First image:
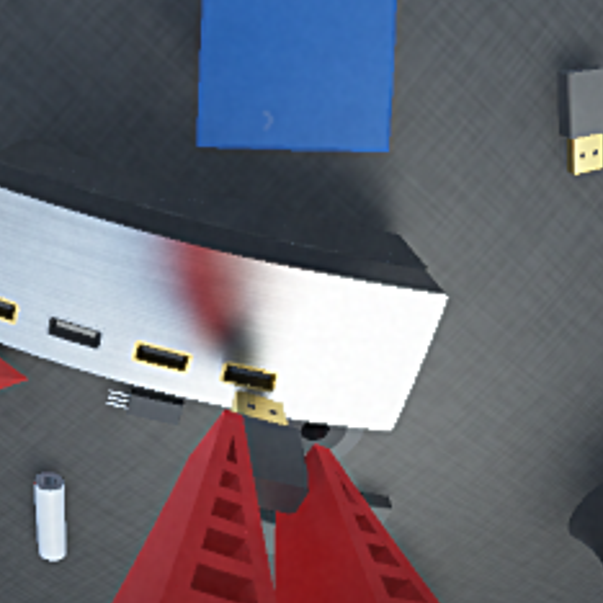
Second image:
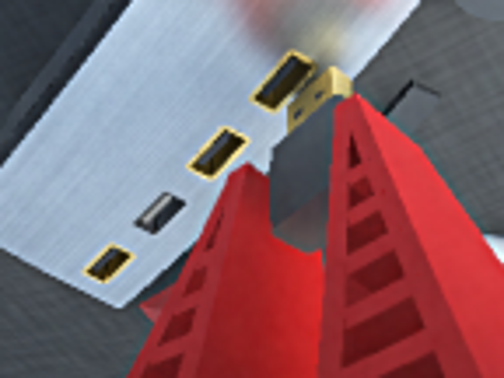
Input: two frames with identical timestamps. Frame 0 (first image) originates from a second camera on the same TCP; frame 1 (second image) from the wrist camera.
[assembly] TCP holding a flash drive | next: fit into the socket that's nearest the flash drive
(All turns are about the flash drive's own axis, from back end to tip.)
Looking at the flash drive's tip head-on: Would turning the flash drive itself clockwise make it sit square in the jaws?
no

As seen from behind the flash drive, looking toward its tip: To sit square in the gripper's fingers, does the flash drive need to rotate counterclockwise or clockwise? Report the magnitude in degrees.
clockwise, 9°

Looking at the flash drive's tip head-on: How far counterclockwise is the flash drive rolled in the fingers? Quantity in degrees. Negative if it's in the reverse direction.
-9
